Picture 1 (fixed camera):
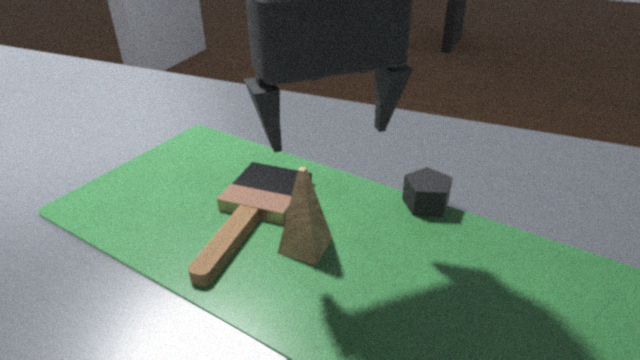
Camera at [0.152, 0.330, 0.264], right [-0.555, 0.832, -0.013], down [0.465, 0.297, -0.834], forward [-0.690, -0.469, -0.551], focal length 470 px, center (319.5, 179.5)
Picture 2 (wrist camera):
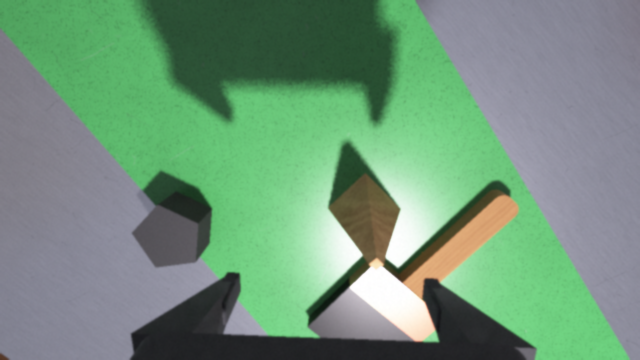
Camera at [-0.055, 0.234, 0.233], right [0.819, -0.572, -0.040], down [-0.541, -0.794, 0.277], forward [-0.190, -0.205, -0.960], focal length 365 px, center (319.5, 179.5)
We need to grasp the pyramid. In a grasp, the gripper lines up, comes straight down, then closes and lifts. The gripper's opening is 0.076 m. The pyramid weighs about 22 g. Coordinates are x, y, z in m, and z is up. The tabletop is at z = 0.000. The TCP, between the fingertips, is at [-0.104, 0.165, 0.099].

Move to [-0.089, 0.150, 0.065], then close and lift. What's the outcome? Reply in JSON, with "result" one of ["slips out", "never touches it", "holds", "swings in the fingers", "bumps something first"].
{"result": "holds"}

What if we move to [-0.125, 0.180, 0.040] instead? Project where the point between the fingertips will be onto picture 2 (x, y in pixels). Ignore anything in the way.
[288, 227]

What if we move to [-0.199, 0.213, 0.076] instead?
[120, 281]
